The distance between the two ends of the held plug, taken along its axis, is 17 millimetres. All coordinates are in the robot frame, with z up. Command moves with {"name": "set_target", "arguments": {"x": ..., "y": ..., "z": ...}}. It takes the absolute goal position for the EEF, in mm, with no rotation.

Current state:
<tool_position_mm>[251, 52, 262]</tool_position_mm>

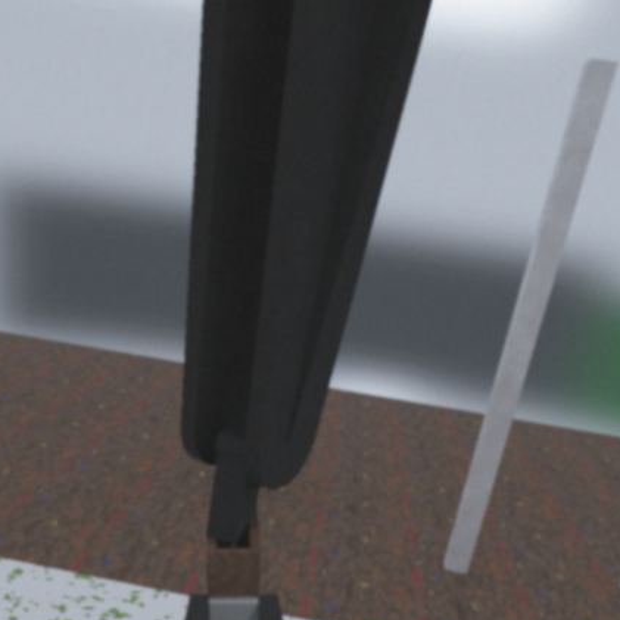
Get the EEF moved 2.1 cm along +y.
{"name": "set_target", "arguments": {"x": 251, "y": 73, "z": 262}}
